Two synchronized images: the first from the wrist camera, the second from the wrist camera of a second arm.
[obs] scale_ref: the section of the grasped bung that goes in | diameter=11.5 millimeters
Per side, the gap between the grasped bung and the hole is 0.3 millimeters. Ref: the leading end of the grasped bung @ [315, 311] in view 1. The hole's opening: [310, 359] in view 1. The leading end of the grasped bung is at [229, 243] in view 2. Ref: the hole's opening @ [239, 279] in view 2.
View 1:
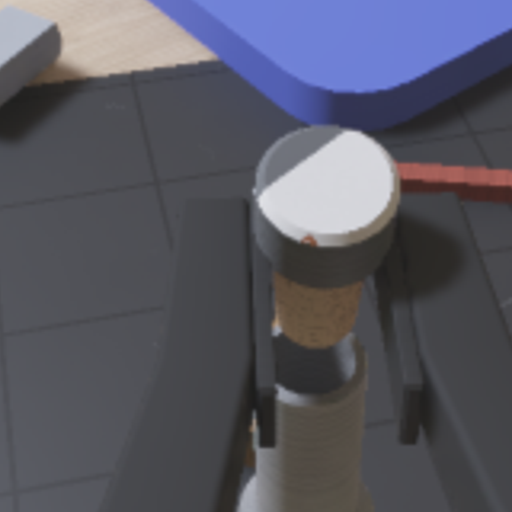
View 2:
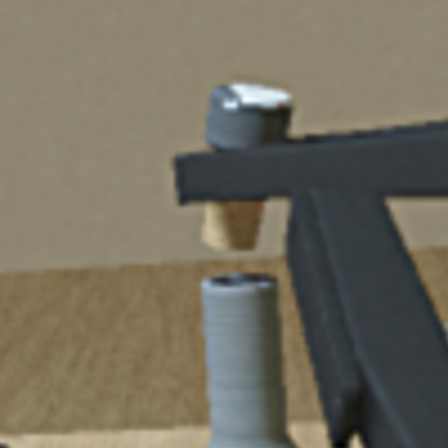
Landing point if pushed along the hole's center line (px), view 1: [314, 346]

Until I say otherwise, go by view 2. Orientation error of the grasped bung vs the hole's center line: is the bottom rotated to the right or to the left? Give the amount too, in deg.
12 degrees left

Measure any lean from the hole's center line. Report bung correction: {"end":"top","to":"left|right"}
{"end":"top","to":"left"}
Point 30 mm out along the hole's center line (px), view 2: [229, 127]

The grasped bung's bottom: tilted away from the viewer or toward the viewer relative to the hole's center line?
Away
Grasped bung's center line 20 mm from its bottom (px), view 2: [244, 145]
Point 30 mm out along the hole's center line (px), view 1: [313, 193]
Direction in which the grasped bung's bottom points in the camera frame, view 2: [-0.12, 0.97, 0.21]
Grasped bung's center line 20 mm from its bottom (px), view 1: [323, 229]
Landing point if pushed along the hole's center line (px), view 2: [231, 278]

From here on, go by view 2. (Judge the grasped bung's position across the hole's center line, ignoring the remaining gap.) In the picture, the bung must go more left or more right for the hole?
More right

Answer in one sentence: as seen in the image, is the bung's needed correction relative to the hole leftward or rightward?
Its needed correction is rightward.
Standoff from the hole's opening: 7 mm

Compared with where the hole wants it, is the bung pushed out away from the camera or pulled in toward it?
Pushed out

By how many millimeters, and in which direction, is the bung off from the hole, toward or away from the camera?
2 mm away from the camera

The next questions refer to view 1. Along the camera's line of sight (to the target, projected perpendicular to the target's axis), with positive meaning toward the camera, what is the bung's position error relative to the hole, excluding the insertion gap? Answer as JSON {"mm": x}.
{"mm": -2}

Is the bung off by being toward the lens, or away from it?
Away from the lens, 2 mm.
